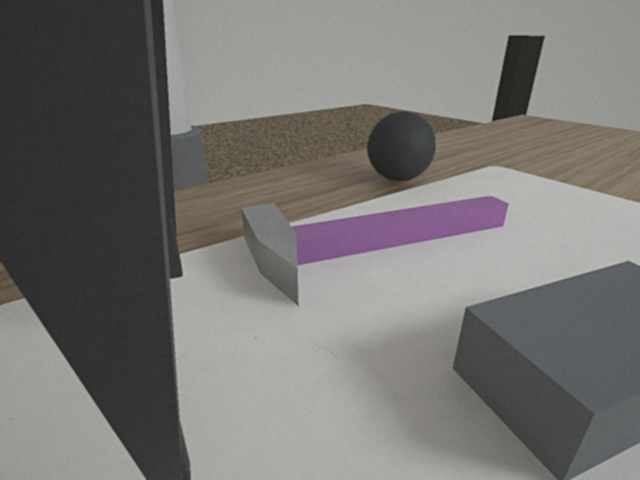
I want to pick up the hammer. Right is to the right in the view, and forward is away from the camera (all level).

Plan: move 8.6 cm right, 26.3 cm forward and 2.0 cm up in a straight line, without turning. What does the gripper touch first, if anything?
Nothing
